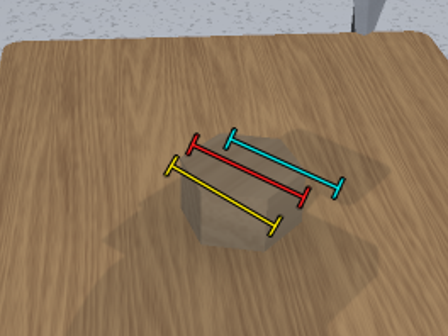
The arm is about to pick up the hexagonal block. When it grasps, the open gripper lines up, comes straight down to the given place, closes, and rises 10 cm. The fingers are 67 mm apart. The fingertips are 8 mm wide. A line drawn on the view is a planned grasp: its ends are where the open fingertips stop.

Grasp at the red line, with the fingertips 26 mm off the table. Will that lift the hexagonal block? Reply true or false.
true
